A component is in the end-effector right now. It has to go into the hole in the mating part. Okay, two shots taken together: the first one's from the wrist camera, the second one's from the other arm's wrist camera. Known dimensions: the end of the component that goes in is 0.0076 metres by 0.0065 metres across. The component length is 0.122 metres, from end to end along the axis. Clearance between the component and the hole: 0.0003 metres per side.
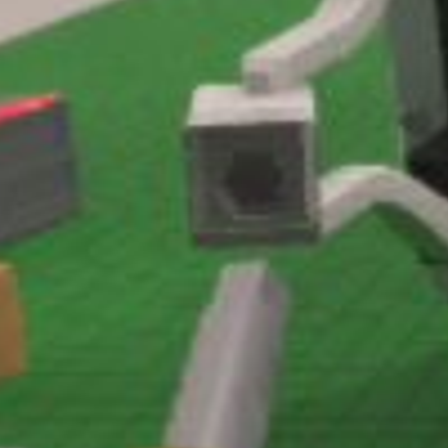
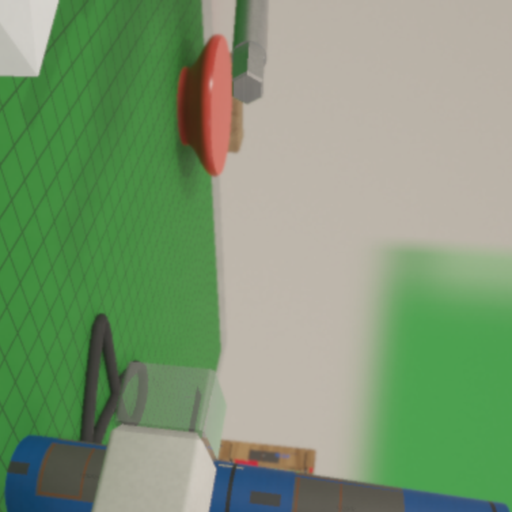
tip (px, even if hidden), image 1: [250, 296]
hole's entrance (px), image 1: [253, 185]
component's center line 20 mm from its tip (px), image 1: [229, 380]
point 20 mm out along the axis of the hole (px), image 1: [252, 216]
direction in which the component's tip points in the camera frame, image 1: [0.08, -0.53, 0.85]
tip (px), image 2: [247, 89]
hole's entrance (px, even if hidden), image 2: [179, 386]
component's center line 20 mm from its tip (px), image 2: [250, 29]
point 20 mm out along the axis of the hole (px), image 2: [200, 284]
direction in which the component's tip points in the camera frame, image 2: [-0.05, 0.89, -0.44]
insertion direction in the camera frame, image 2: [-0.16, 0.92, -0.35]
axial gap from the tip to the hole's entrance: 67.0 mm
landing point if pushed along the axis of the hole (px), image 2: [187, 386]
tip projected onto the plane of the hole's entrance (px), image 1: [254, 172]
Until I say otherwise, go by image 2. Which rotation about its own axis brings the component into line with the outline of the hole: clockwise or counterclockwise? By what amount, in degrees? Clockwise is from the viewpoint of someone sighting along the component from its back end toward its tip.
5° clockwise
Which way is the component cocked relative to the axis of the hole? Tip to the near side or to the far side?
near side
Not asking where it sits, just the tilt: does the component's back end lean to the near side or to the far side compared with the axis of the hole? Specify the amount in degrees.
7° to the far side
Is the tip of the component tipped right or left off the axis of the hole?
right
